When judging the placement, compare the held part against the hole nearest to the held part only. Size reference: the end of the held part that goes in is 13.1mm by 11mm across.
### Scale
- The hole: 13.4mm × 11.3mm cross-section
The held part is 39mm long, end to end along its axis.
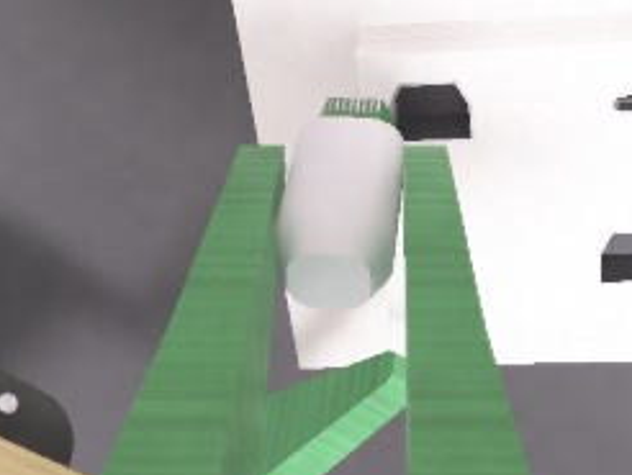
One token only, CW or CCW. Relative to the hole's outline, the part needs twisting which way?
CCW
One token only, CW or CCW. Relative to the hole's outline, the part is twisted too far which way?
CW
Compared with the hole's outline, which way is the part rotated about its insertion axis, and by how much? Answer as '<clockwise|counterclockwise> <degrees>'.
clockwise 6
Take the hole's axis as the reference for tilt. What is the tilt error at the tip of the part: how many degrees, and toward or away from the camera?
2° toward the camera
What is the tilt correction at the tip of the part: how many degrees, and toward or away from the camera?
2° away from the camera
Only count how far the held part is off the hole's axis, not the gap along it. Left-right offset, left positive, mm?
12 mm
